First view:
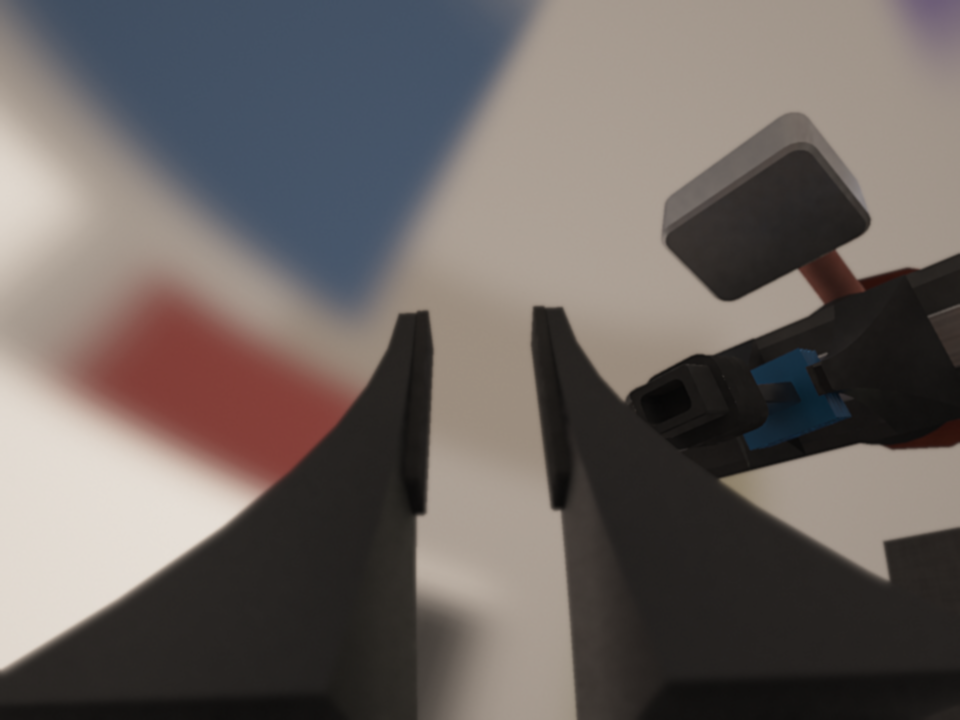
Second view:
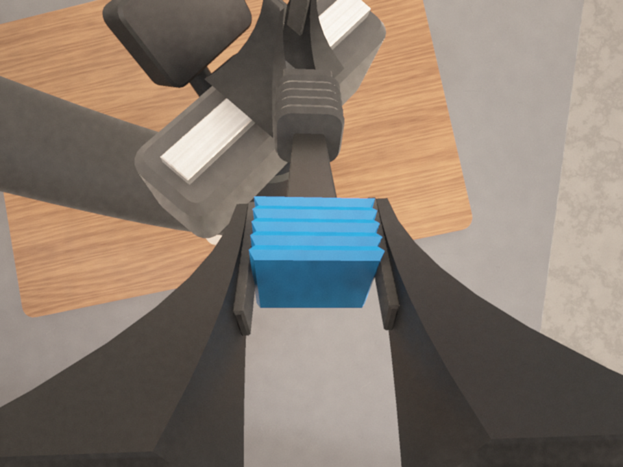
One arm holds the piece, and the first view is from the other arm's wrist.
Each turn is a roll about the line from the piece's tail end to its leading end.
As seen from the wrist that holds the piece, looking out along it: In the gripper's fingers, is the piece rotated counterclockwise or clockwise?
clockwise
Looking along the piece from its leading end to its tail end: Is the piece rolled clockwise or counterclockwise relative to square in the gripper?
counterclockwise
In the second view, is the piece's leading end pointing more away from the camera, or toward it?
away
